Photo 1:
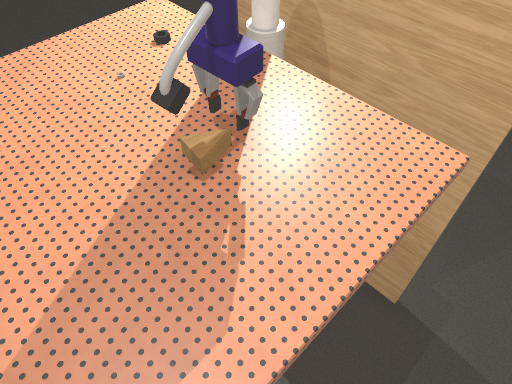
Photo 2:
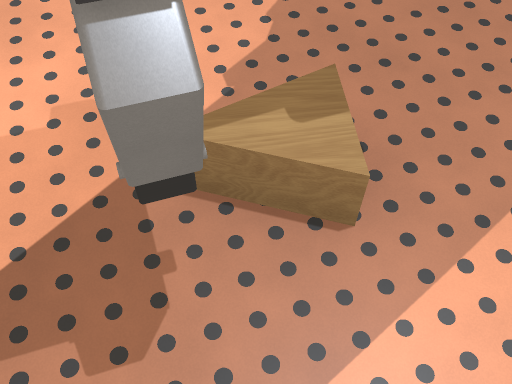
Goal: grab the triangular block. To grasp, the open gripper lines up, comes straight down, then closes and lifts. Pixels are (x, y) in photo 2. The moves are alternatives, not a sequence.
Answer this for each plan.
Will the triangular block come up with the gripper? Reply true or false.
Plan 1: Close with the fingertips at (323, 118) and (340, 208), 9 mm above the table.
false
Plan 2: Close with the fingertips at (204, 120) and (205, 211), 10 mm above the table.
true
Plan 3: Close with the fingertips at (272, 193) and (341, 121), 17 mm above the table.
false
